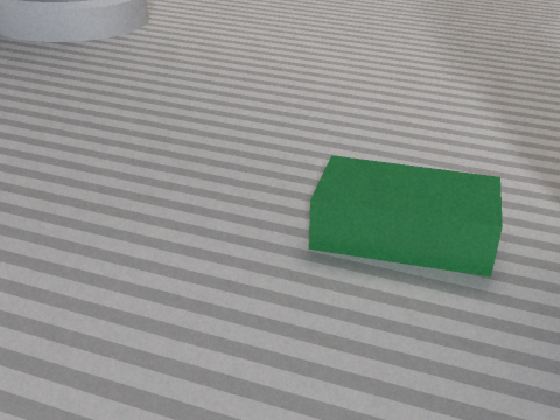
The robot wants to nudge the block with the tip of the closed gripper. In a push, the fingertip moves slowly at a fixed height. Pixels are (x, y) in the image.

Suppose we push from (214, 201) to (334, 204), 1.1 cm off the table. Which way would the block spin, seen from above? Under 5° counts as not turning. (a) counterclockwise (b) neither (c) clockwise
b

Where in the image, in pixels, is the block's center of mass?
(406, 212)
